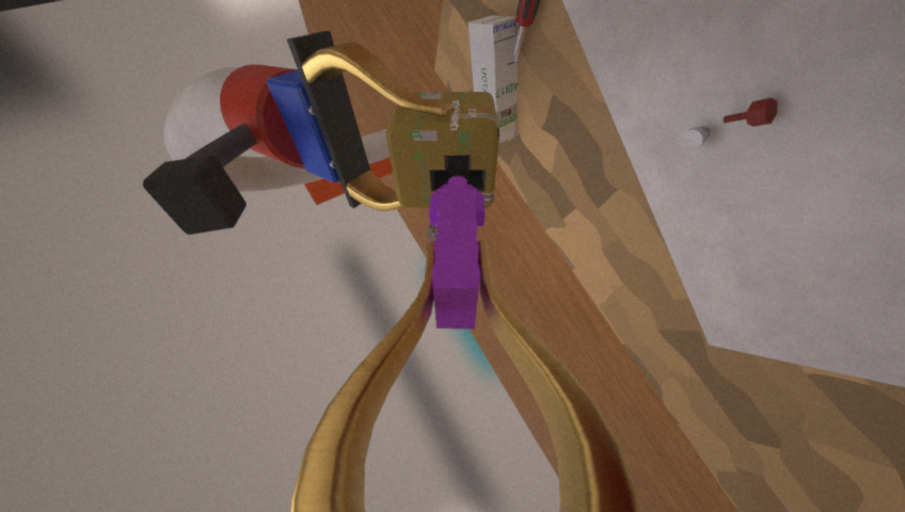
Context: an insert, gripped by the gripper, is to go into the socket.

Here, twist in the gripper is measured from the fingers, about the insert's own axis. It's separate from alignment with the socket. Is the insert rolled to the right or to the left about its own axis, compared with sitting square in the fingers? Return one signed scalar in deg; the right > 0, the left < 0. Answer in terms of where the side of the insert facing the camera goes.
0.0
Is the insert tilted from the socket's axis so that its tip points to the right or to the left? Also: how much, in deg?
0.7° left
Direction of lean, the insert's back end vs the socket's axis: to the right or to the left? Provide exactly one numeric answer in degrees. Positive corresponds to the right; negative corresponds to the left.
0.7
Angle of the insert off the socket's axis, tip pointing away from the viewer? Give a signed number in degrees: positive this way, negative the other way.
-0.9
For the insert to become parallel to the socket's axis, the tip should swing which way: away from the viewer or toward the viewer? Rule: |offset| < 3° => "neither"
neither
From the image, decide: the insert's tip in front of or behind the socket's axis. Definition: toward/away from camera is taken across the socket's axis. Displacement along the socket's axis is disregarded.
in front
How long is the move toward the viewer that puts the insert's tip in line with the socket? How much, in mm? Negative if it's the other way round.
-3.7
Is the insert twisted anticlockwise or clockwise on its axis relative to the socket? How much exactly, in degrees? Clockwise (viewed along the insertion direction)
1.2° clockwise
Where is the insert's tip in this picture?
[457, 187]
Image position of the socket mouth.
[458, 180]
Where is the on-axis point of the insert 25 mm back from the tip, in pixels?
[457, 223]
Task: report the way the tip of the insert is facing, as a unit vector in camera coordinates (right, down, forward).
[0.02, -0.73, 0.68]
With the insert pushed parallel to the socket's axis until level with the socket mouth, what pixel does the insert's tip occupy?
[458, 174]
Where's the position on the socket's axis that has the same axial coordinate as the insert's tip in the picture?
[457, 194]
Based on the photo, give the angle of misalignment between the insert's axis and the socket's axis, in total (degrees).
1.1
